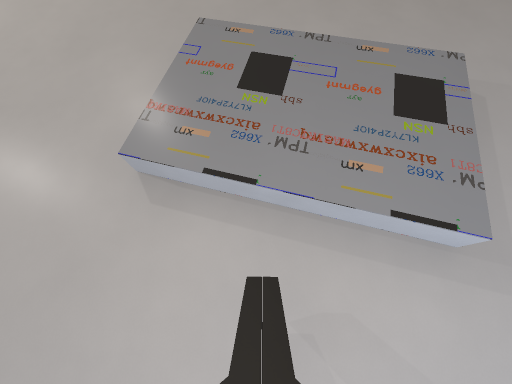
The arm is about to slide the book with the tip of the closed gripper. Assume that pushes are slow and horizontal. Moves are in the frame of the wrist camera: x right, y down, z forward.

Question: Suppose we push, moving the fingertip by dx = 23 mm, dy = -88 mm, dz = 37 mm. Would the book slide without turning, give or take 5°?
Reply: Yes

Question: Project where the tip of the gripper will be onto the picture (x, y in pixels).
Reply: (295, 133)

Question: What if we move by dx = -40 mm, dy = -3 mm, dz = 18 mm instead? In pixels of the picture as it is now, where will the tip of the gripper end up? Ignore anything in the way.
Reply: (191, 271)

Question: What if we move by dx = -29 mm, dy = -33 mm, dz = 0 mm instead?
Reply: (203, 223)
